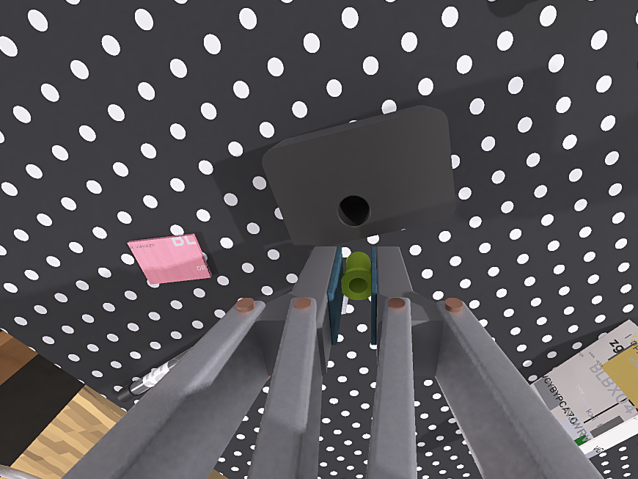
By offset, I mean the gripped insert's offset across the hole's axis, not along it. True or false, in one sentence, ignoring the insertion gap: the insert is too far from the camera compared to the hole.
True, it is too far from the camera.
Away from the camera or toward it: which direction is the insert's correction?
Toward the camera.
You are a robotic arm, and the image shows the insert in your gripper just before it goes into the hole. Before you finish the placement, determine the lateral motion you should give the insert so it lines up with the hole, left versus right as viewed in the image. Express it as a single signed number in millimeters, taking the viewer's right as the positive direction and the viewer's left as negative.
-1.9 mm
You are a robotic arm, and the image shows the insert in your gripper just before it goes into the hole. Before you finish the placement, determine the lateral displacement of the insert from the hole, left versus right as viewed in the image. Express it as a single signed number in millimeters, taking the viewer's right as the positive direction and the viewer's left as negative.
+1.9 mm
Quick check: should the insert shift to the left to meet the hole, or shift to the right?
It should shift to the left.
